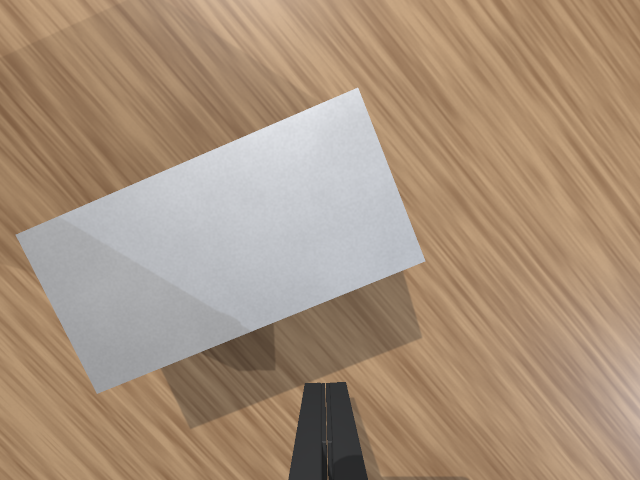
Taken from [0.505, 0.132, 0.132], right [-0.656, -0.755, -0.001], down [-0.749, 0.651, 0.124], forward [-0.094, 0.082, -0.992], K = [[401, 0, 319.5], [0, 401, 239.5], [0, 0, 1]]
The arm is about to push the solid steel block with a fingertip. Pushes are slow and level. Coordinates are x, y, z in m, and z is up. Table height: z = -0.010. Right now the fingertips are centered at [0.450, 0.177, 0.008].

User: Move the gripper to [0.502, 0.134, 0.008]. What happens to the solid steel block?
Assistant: It slides, and turns counterclockwise by about 35° (seen from above).

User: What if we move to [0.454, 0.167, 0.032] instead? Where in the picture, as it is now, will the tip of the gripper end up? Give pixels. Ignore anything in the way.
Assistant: [347, 422]
